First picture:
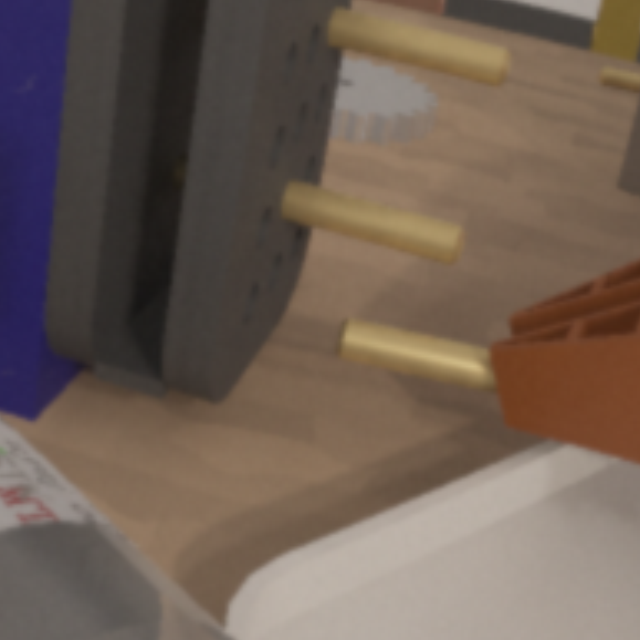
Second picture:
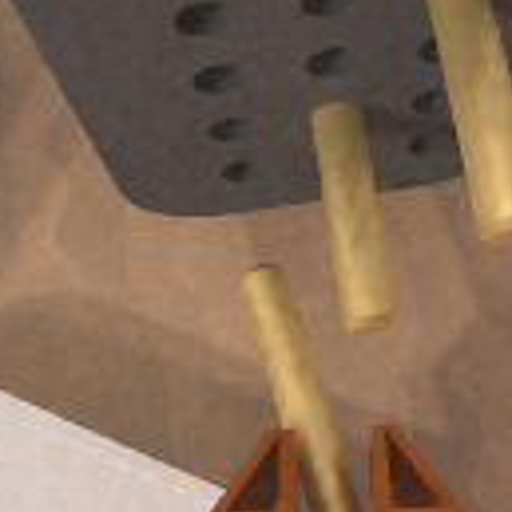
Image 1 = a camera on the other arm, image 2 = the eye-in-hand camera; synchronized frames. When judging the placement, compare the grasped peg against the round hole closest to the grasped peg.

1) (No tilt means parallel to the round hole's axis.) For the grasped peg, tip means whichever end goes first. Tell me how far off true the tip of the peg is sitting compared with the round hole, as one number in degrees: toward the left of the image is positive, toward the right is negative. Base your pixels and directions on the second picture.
9°
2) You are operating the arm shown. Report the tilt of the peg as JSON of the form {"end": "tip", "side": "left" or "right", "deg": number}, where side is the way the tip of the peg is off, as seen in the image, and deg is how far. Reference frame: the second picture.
{"end": "tip", "side": "left", "deg": 9}
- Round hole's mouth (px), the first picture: [251, 303]
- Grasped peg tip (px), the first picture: [338, 336]
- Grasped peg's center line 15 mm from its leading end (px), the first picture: [433, 358]
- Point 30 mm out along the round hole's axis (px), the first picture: [436, 358]
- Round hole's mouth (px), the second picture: [245, 171]
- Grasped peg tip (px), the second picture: [260, 271]
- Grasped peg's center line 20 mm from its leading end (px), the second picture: [303, 409]
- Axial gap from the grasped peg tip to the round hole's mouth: 14.5 mm
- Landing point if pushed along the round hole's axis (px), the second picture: [247, 175]
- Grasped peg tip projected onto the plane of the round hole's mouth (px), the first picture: [250, 310]
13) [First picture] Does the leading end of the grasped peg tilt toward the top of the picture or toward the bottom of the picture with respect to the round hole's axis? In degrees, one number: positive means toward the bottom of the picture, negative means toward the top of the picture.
4
